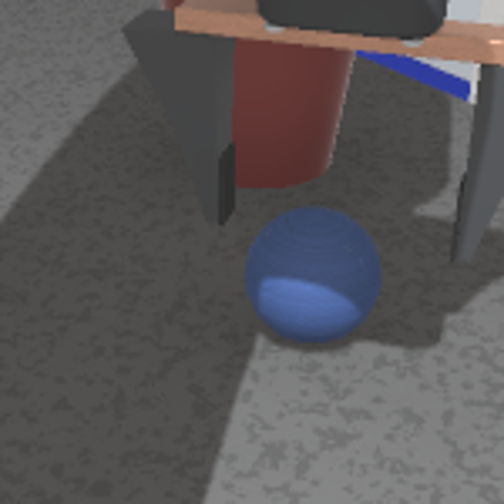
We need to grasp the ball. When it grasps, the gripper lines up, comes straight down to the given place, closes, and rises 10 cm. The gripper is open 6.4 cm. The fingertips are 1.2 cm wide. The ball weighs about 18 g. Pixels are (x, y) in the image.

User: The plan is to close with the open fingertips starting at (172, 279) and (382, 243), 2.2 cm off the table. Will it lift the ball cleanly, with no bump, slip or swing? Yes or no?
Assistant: Yes
